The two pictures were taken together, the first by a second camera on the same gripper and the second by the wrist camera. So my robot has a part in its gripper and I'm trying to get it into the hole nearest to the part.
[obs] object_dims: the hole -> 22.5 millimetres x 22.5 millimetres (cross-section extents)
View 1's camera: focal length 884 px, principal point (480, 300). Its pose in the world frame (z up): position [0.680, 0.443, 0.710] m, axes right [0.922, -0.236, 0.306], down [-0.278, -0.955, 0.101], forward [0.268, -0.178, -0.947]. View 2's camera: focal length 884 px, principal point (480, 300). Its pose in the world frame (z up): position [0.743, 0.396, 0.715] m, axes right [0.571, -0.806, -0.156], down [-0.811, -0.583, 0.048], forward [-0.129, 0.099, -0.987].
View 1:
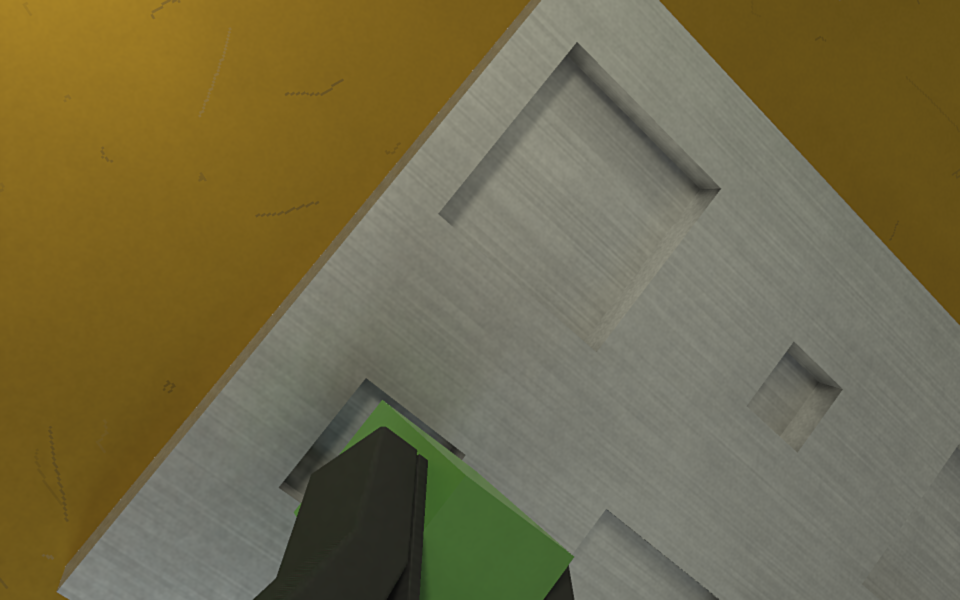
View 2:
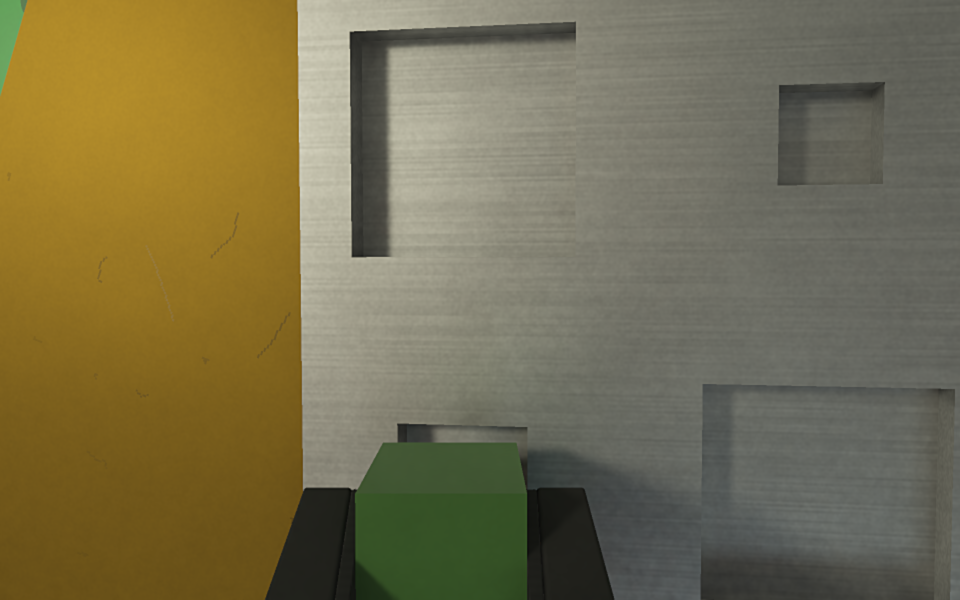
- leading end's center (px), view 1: (388, 490)
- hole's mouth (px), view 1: (375, 470)
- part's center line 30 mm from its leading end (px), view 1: (467, 581)
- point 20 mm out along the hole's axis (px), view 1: (401, 509)
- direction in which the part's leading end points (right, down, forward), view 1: [-0.42, -0.19, 0.89]
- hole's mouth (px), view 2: (461, 490)
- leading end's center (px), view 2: (449, 508)
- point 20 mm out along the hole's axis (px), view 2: (438, 525)
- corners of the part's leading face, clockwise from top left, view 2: (383, 442), (516, 442), (516, 574), (383, 574)
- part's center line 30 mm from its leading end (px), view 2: (441, 575)
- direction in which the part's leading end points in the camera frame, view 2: [0.00, -0.04, 1.00]
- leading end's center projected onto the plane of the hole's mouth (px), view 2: (461, 490)
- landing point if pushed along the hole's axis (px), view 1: (375, 470)
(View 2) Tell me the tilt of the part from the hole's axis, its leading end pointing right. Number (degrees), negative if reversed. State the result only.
-9.0
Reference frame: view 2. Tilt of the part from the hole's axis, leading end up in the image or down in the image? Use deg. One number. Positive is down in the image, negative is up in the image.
0.4
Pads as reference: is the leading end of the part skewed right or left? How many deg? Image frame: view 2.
0.0°
